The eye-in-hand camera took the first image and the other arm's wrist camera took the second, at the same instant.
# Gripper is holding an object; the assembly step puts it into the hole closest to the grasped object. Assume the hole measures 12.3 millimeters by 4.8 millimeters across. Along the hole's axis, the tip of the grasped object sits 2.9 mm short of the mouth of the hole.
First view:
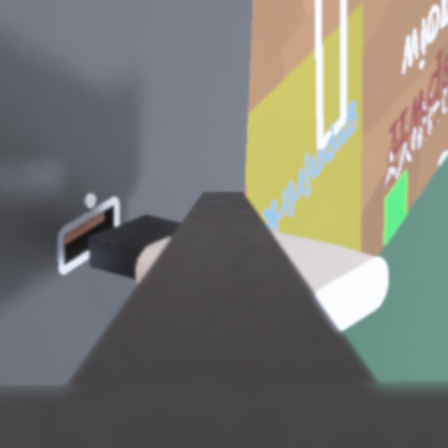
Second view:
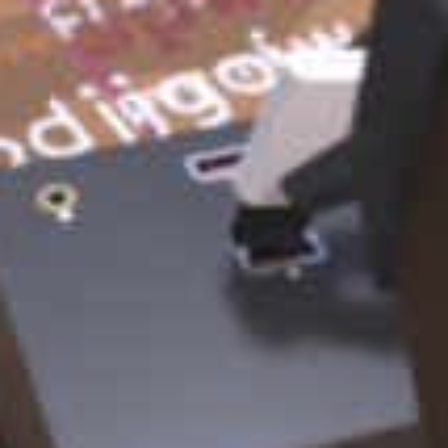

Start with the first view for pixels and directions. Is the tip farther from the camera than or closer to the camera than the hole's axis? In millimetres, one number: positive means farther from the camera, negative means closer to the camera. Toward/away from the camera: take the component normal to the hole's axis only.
3.1

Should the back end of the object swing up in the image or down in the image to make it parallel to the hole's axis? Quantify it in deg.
down, 1 degree

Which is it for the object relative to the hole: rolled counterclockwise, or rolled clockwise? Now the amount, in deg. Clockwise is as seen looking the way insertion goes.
clockwise, 3 degrees

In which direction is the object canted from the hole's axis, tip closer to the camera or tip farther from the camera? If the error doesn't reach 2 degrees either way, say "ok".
farther

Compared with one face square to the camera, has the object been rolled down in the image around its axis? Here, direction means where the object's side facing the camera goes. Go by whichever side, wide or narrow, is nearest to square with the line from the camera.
yes

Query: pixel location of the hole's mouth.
(89, 234)

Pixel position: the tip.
(117, 239)

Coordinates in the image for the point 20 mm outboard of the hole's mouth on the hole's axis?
(213, 269)

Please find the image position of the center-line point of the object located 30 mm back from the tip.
(286, 282)

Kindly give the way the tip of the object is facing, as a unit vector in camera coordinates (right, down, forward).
[-0.79, -0.14, 0.59]

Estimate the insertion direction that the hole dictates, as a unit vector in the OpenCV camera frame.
[-0.89, -0.21, 0.40]

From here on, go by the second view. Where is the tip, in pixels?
(264, 239)

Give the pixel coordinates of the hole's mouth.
(281, 253)

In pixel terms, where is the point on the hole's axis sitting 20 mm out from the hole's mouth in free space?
(290, 163)

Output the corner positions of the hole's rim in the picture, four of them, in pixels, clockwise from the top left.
(243, 251), (308, 236), (320, 254), (253, 270)

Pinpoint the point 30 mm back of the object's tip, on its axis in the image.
(319, 110)

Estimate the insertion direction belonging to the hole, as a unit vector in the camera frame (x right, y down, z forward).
[0.01, 0.81, 0.59]

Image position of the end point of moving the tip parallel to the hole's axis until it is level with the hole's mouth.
(263, 251)

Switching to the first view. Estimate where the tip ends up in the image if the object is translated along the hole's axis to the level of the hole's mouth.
(101, 235)

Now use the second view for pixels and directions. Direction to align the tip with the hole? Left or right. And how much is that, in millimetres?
right, 3.1 mm

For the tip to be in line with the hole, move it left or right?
right
